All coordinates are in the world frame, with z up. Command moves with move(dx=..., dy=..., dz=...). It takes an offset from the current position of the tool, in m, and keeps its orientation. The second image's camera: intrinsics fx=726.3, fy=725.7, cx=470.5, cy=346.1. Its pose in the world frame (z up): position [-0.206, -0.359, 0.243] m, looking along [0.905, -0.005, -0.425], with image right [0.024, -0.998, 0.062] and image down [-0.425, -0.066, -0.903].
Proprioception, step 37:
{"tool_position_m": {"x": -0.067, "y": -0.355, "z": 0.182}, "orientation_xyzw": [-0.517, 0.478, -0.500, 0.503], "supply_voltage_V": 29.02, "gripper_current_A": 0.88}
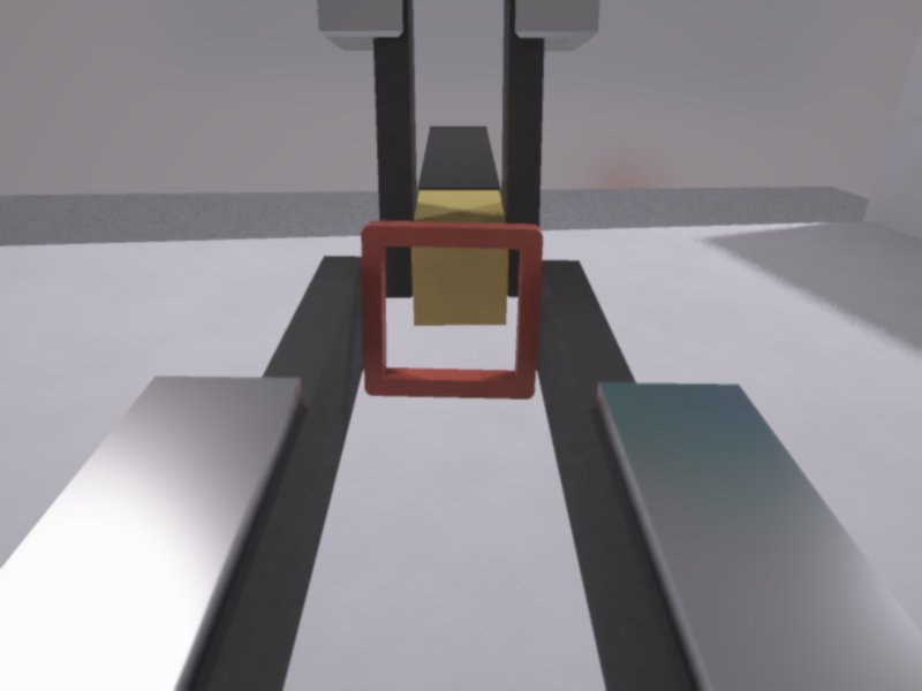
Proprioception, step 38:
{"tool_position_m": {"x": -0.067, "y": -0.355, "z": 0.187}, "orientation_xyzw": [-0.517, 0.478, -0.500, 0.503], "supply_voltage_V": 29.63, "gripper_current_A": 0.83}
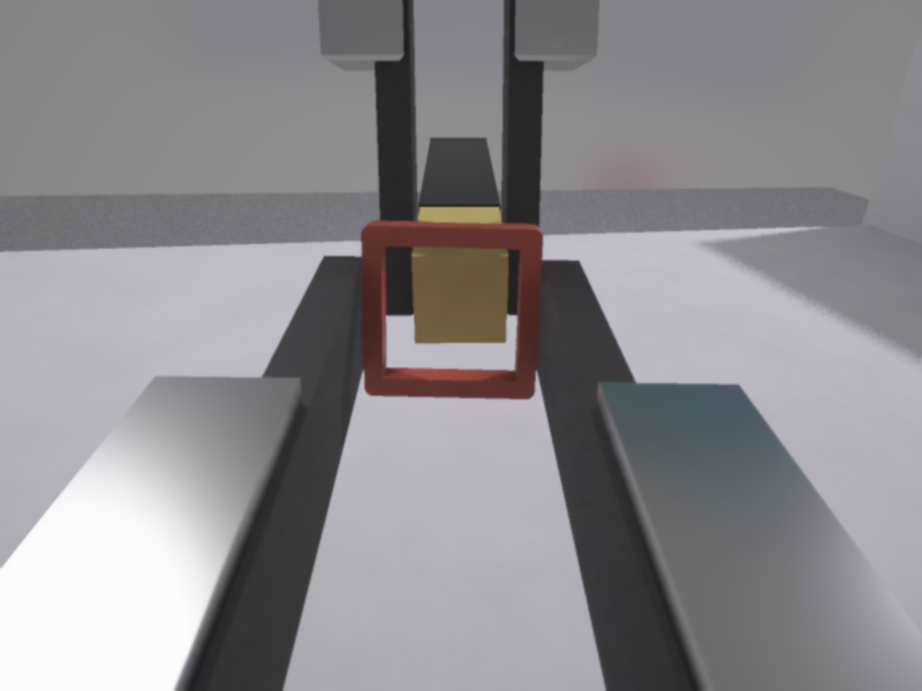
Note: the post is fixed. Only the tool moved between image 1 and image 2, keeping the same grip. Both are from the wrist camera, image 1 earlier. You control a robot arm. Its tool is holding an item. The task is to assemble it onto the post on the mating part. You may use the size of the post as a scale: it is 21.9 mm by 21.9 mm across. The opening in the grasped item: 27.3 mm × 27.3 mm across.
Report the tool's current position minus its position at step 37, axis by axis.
{"x": 0.000, "y": 0.000, "z": 0.005}
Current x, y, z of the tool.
{"x": -0.067, "y": -0.355, "z": 0.187}
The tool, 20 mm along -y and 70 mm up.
move(dx=0.000, dy=-0.020, dz=0.070)
